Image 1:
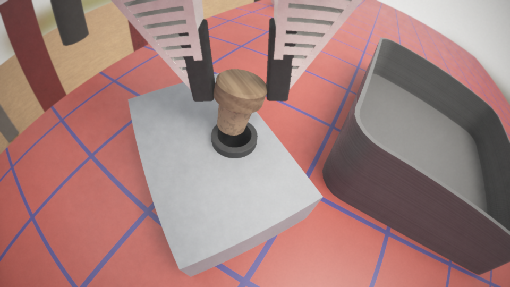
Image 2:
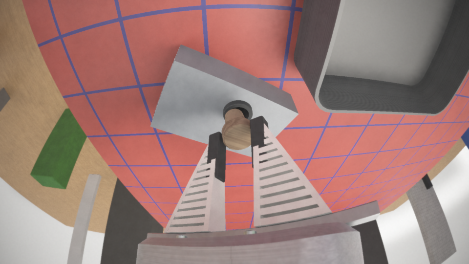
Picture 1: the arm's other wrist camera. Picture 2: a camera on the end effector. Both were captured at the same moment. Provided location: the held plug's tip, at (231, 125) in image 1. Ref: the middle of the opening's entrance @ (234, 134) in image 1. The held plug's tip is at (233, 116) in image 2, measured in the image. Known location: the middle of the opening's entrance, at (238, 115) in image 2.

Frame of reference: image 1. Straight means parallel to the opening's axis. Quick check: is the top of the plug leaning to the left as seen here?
No.
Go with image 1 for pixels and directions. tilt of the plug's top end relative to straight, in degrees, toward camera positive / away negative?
-4°
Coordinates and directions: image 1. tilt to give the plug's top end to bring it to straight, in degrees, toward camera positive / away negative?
+4°
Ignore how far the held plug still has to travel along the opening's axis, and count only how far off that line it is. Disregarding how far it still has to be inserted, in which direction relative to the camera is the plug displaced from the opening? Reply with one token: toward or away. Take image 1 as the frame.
away
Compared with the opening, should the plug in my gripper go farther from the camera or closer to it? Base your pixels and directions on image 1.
It should go closer to the camera.
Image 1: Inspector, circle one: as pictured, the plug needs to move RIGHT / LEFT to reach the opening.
Right
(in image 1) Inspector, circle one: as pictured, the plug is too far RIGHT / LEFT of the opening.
Left
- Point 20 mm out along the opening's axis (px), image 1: (236, 100)
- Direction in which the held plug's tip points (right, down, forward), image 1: [-0.26, 0.67, 0.69]
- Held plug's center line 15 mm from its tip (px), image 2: (237, 129)
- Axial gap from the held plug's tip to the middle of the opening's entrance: 2.6 mm
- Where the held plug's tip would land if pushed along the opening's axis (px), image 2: (233, 114)
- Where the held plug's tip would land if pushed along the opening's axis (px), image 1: (230, 129)
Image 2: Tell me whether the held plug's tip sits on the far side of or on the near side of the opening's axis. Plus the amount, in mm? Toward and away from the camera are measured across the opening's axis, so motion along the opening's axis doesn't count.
1.7 mm to the near side
